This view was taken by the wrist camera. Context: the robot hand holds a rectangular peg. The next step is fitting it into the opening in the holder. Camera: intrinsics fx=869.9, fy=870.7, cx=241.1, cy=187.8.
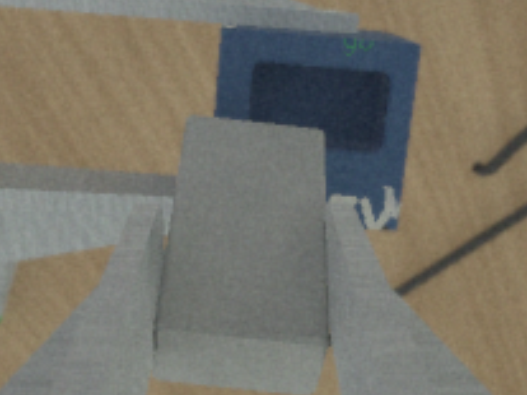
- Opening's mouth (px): [318, 108]
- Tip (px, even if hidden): [251, 149]
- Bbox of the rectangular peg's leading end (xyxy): [186, 115, 320, 181]
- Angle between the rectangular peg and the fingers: 25°
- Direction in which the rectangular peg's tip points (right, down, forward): [0.05, -0.69, 0.72]
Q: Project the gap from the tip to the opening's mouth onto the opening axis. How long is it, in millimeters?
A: Unclear when looking along the axis: probably 0 to 15 mm. A look from the side would settle it.
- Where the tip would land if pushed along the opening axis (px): [251, 144]
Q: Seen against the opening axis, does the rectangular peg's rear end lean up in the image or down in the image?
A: Down
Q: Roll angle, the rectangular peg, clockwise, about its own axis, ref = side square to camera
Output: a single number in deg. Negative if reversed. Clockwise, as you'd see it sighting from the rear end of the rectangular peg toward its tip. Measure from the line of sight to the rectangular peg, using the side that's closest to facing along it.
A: 3
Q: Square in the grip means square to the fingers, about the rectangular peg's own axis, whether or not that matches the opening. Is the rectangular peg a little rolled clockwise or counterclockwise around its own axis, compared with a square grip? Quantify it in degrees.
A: Clockwise, 6°
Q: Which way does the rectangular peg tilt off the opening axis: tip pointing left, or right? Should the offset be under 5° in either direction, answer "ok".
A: ok
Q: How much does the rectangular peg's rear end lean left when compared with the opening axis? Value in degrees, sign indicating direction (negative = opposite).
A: 3
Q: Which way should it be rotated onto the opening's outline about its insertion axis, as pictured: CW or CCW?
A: CCW
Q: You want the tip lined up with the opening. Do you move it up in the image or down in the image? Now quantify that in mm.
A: Up, 5.9 mm
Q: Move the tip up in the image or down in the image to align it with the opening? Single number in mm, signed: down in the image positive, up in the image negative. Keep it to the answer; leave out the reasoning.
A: -5.9
